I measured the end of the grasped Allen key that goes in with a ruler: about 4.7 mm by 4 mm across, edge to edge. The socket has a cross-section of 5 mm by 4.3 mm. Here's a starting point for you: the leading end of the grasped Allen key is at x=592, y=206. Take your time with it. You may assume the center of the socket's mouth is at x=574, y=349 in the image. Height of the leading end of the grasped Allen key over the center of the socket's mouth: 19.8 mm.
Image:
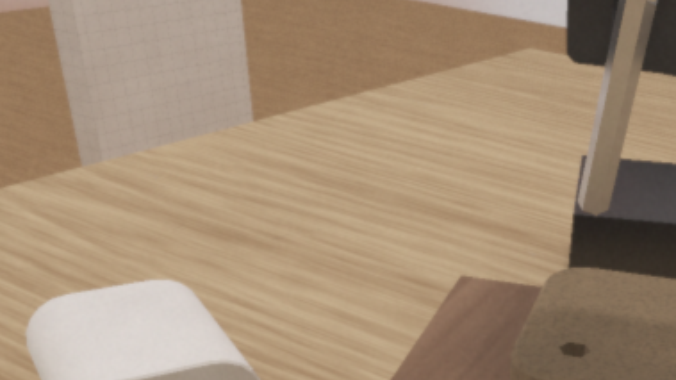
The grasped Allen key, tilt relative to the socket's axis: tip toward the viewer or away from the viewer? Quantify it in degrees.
away, 14°
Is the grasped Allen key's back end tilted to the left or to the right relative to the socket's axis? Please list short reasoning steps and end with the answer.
Tip at x=592, y=206
20 mm back along its center line: x=621, y=77
If it were straight, that would be at x=606, y=62
The difference has a component of 15.2 px to the right
At about 7.54 px/mm, that's 15.2 / 7.54 = 2.0 mm
Its back end leans asin(2.0 / 20) = 6° that way, so its tip points to the left
Answer: right
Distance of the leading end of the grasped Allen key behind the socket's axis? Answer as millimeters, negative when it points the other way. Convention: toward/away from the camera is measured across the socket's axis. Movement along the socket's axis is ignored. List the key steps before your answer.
Tip at x=592, y=206, socket at x=574, y=349
Gap along the axis ≈ 19.8 mm
Pushed straight in, it lands at x=580, y=328
Its miss has a component of 21.8 px away from the viewer
Scale that way ≈ 2.95 px/mm
Offset = 21.8 / 2.95 = 7.4 mm
Answer: 7.4
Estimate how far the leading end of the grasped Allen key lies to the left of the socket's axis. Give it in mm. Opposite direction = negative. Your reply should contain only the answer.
-0.6
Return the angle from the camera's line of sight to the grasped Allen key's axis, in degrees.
57°
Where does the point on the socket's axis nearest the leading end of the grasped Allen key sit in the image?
x=586, y=224
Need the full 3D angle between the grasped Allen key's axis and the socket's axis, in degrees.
15°
